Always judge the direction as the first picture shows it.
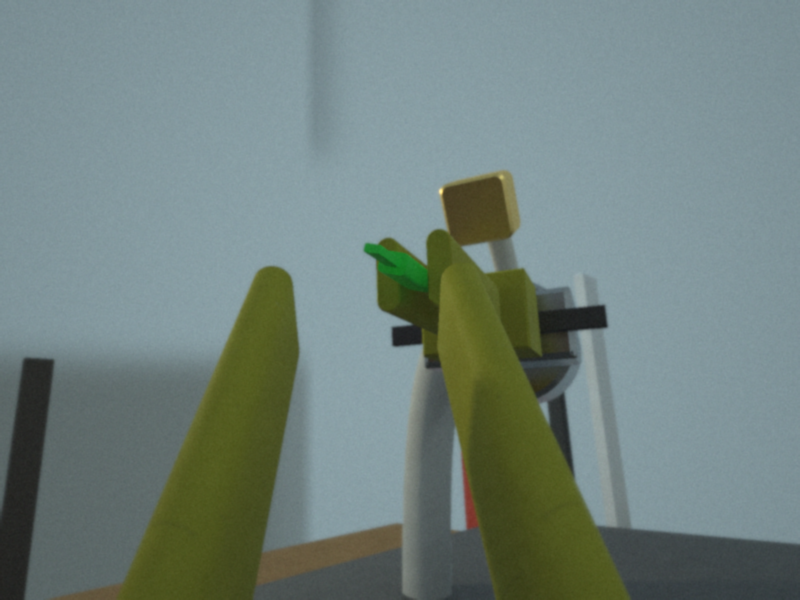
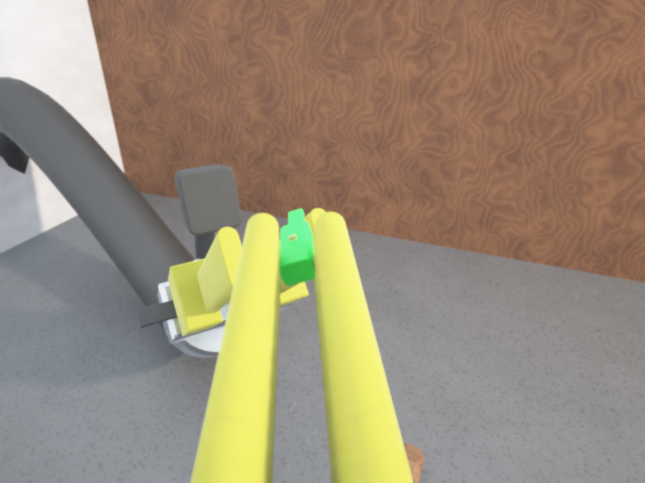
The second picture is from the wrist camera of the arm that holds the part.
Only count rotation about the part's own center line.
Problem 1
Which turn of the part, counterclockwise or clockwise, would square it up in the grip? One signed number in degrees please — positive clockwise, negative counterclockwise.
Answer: -17
